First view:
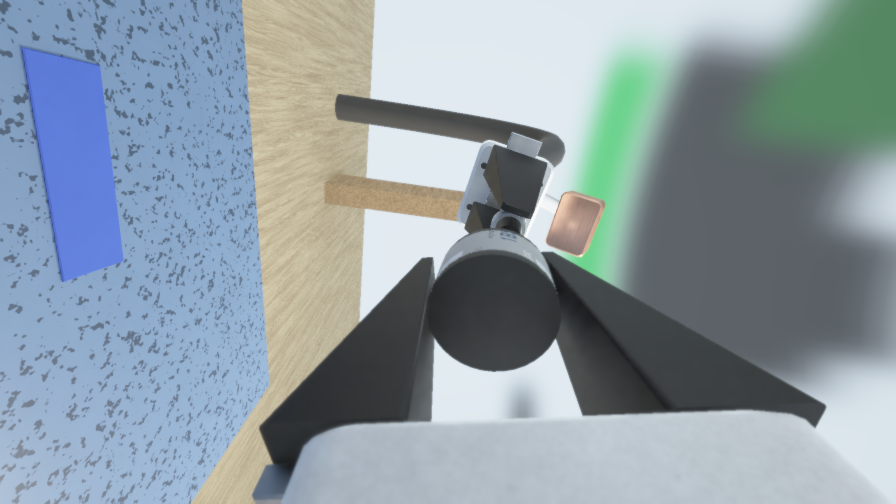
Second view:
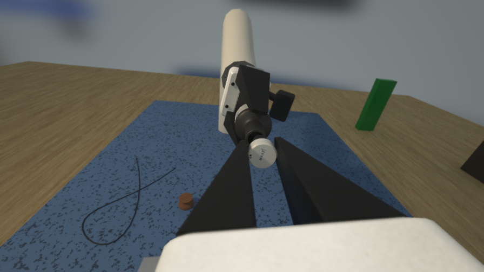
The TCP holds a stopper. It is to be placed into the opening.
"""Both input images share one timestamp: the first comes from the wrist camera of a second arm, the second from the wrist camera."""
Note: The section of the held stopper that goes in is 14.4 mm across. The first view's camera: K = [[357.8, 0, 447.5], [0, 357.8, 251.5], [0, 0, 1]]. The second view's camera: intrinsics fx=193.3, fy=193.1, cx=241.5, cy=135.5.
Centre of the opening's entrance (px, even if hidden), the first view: (494, 249)
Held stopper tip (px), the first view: (508, 237)
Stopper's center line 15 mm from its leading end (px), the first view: (508, 229)
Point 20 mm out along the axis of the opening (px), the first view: (494, 236)
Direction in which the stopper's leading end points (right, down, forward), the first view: [-0.16, 0.31, -0.94]
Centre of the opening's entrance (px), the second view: (255, 139)
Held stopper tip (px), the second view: (259, 142)
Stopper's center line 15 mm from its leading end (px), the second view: (261, 150)
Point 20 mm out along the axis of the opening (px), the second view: (257, 149)
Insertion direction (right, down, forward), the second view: [-0.01, -0.40, 0.92]
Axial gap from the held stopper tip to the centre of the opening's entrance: 20 mm
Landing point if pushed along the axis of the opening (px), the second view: (257, 132)
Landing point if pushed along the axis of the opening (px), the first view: (509, 250)
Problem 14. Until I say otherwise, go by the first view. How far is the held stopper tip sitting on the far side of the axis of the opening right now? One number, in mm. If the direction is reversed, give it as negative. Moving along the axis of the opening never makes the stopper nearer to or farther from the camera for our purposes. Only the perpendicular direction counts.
1
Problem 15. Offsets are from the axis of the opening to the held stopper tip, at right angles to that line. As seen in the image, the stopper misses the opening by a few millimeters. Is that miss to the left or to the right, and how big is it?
To the right, 7 mm
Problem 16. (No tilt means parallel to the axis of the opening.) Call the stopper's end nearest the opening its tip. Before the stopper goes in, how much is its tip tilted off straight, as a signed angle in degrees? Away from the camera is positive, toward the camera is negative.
-2°
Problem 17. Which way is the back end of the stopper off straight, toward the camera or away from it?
Away from the camera, by 2°.
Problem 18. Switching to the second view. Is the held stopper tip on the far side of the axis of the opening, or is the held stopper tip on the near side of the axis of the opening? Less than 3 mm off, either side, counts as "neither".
Near side
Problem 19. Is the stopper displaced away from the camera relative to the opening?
No
